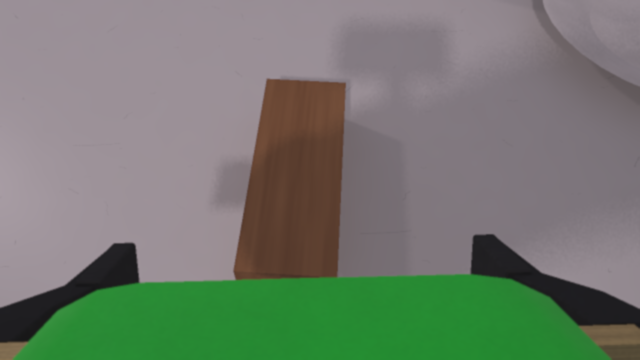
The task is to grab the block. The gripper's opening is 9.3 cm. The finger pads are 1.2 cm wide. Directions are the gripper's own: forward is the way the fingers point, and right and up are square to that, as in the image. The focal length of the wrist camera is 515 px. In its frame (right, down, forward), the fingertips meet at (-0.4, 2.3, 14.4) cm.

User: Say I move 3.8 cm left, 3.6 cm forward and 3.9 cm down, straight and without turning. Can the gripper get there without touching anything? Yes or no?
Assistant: Yes

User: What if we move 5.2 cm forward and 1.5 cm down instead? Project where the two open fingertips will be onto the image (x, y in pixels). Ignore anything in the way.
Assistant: (184, 249) and (426, 243)

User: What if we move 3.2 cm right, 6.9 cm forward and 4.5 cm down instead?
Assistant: (274, 298) and (487, 292)

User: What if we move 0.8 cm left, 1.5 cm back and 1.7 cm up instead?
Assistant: (78, 228) and (459, 220)

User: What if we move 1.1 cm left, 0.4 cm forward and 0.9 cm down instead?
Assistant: (107, 290) and (428, 282)

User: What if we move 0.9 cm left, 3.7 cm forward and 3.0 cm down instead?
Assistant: (154, 303) and (410, 297)

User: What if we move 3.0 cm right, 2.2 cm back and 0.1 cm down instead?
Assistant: (236, 307) and (620, 297)

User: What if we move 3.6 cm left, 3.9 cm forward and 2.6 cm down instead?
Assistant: (78, 292) and (335, 286)
